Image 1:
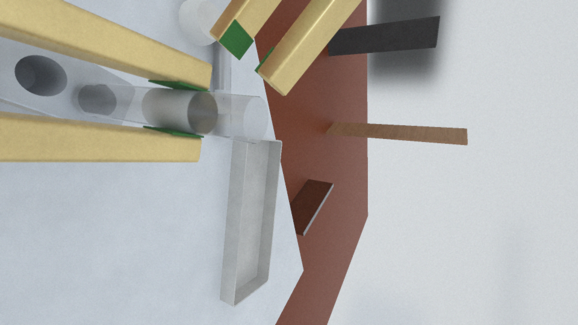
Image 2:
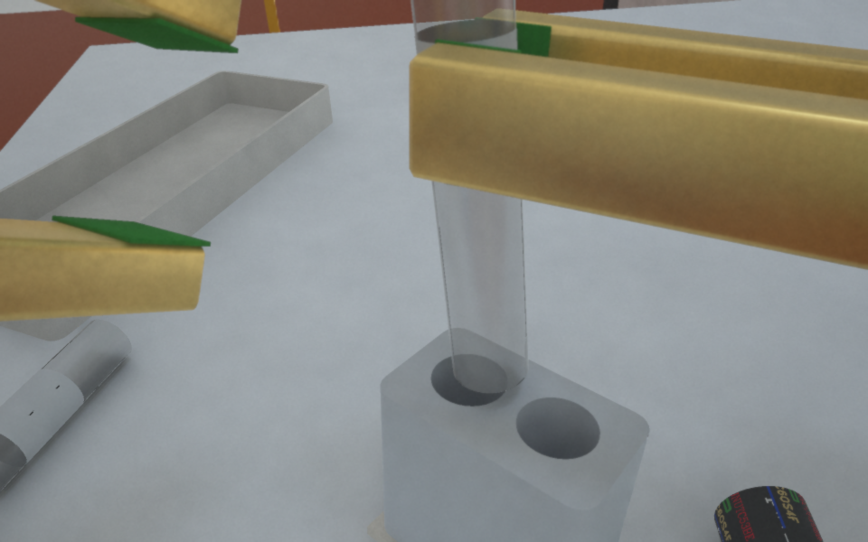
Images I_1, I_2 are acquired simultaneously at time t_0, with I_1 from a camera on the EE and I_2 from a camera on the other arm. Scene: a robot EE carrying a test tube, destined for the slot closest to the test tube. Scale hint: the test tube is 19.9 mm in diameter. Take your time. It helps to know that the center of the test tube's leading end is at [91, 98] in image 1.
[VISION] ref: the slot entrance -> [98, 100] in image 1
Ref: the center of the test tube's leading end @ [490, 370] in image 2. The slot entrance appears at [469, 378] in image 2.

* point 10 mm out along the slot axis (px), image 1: [106, 101]
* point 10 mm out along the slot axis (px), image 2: [471, 350]
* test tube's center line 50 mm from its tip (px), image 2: [477, 199]
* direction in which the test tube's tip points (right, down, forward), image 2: [0.10, 0.85, 0.52]
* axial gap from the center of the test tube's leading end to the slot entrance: 5 mm
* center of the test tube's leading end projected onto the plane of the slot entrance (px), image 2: [489, 385]
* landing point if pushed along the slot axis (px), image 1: [87, 98]
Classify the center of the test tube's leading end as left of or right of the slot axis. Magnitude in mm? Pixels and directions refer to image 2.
right, 6 mm
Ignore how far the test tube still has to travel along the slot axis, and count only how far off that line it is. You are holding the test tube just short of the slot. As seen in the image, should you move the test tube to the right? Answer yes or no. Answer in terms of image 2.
No
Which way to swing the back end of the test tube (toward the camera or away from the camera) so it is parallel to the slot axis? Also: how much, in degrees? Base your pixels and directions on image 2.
toward, 1°
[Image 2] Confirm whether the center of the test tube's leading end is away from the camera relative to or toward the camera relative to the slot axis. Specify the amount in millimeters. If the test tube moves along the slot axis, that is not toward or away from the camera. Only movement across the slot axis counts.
toward, 2 mm
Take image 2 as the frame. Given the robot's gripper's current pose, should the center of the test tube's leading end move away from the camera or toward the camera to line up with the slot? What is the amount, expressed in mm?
away, 2 mm
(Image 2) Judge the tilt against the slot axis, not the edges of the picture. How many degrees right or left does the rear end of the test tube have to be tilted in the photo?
7° right.
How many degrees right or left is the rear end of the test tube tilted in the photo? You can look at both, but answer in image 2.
7° left.
